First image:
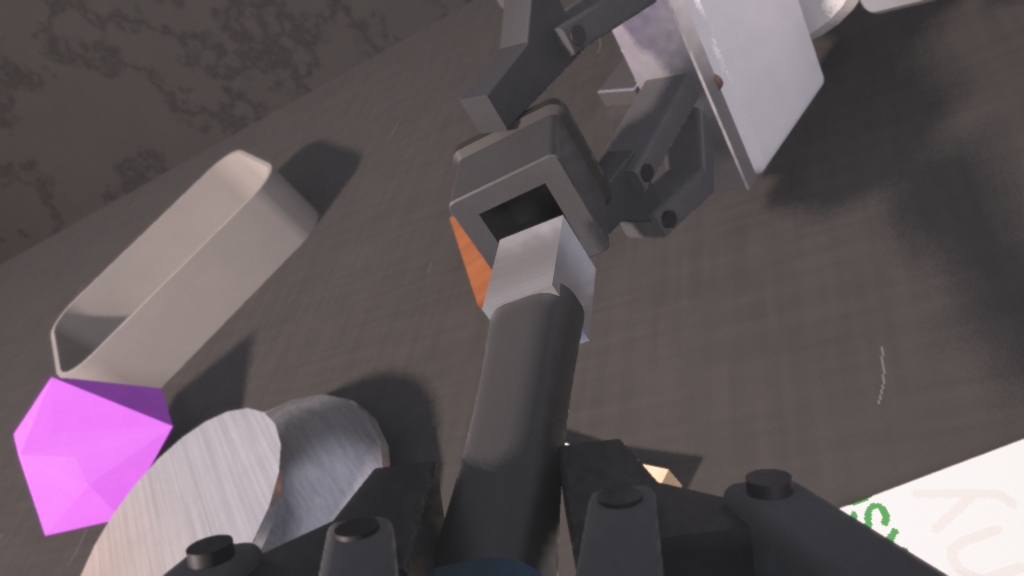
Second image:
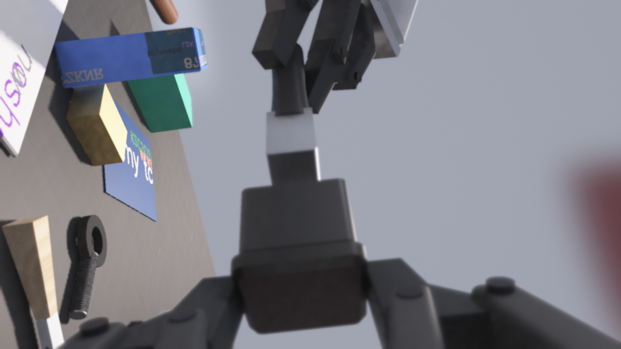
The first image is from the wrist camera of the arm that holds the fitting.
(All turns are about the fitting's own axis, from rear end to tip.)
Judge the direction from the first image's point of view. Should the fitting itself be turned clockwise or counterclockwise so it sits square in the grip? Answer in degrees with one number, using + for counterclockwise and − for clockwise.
-24

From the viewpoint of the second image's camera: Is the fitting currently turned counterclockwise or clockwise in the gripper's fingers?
clockwise

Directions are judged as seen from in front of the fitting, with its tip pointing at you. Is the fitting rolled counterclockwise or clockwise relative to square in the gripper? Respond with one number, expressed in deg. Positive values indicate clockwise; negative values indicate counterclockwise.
24

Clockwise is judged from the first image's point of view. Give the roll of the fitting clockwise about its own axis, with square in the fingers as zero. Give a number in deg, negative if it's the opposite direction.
-24
